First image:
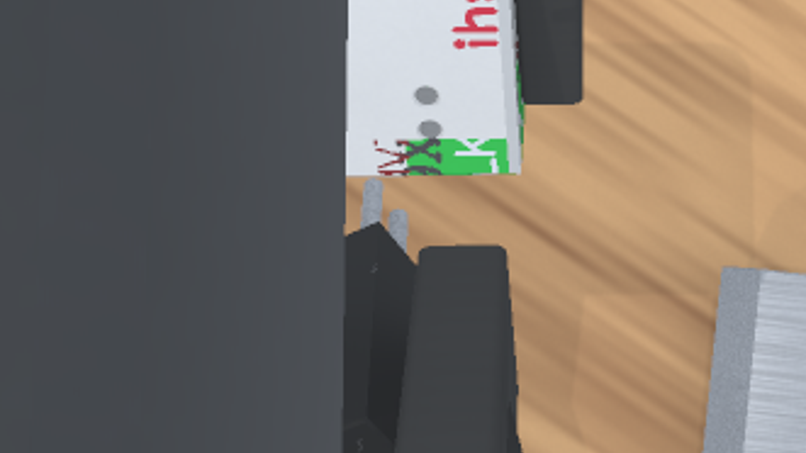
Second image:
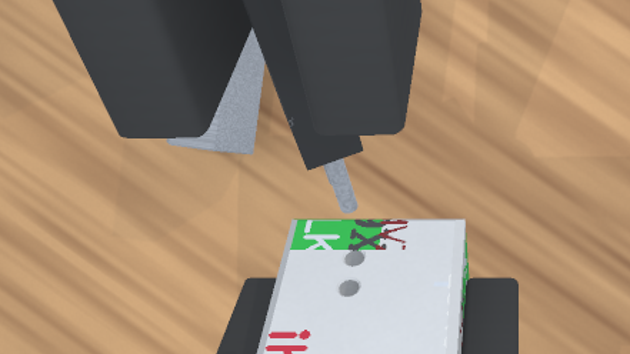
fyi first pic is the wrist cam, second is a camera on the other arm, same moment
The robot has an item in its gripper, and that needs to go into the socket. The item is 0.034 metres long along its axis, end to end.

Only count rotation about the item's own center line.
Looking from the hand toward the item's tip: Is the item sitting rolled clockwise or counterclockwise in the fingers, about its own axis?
counterclockwise
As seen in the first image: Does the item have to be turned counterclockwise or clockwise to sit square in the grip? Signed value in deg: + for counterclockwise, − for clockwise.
-24.8
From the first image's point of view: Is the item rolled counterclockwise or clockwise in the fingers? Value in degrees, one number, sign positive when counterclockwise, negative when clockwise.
+24.8
